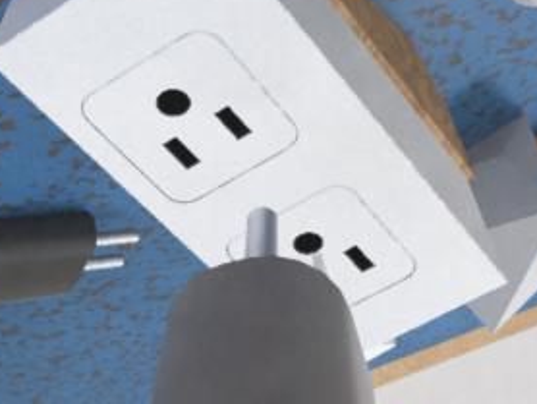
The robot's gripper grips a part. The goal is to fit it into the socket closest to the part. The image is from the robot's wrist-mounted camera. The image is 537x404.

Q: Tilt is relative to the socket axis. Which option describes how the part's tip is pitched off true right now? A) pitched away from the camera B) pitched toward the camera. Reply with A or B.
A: A
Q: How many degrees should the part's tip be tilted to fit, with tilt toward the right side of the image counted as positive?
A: -4°
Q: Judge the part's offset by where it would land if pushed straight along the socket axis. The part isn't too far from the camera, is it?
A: No, it isn't.
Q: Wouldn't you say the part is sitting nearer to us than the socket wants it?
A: Yes
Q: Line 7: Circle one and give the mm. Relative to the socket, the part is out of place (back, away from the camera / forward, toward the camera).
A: Forward, toward the camera, 4 mm
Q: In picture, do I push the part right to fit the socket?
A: No
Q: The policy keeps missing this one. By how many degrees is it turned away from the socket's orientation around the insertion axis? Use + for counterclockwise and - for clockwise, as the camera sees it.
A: -19°
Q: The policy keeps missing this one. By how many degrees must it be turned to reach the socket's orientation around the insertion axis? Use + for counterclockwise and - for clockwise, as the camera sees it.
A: 19°
